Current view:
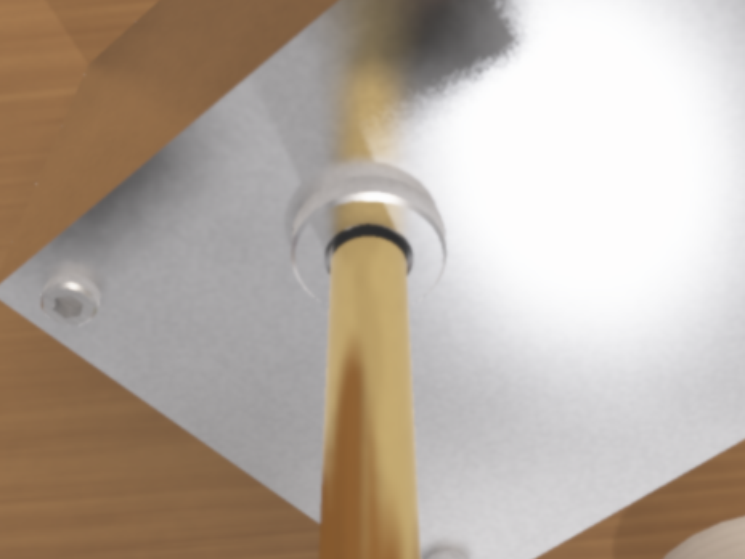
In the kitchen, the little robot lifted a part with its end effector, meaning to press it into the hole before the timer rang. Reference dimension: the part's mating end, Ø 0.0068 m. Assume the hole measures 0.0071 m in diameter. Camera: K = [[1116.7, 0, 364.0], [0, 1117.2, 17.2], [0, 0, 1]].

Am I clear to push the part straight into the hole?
Yes. It's lined up and straight, so guide it straight in.
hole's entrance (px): (368, 259)
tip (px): (368, 266)
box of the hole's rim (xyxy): [329, 228, 408, 289]
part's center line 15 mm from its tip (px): (369, 397)
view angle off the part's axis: 41°
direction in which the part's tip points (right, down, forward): [0.00, -0.47, 0.88]
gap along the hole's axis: 1.1 mm
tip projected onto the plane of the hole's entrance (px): (368, 258)
